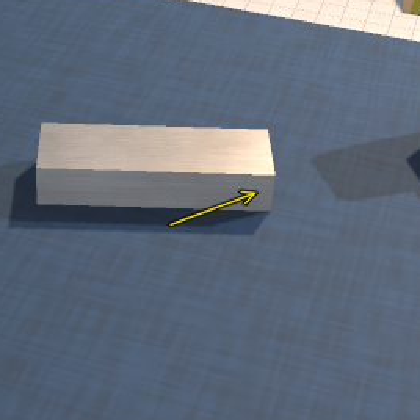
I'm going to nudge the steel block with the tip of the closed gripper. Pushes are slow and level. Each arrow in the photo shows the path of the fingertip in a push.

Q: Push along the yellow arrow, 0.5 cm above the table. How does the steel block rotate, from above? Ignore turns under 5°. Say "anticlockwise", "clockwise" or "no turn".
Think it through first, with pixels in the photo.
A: The push goes from (170, 224) to (254, 193).
In the photo, it goes mostly right.
The center of mass is at (153, 166). Projected to the push's height, it's at (153, 174).
The push's line passes below the center of mass.
Pushing right, below the center of mass, turns it counterclockwise.
Answer: anticlockwise
